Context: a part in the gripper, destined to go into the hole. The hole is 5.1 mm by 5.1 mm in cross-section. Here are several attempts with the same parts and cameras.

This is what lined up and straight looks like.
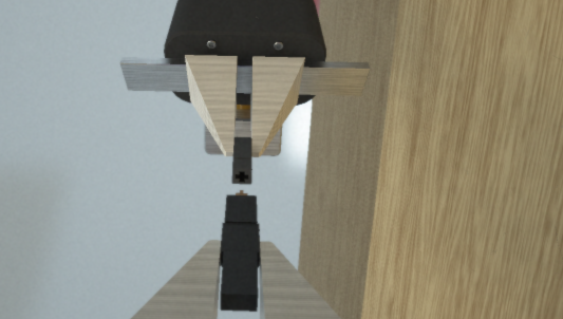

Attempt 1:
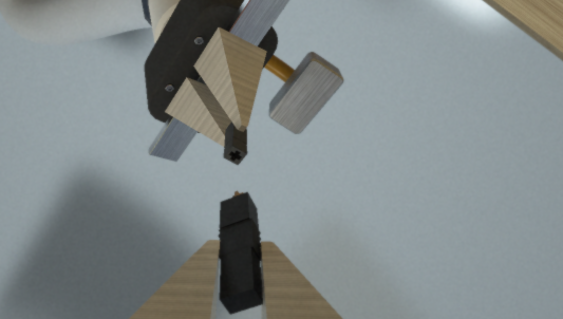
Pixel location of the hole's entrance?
[235, 155]

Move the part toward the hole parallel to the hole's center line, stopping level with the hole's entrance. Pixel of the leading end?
[238, 157]

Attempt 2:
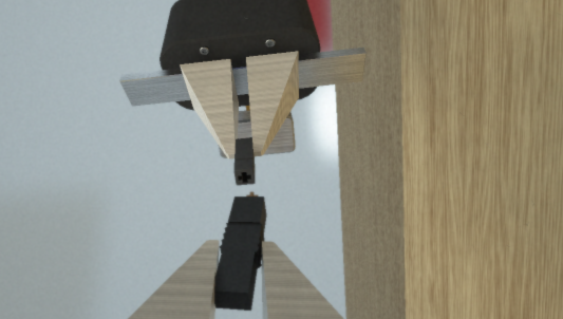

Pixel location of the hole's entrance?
[244, 177]

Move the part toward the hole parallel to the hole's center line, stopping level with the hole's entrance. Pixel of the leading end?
[252, 177]

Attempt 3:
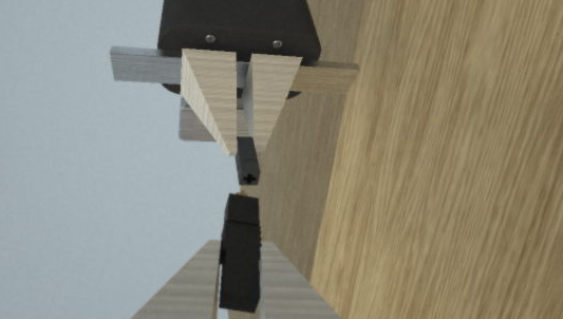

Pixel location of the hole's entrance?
[249, 179]

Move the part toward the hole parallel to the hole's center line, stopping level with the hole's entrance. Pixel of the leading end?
[238, 174]
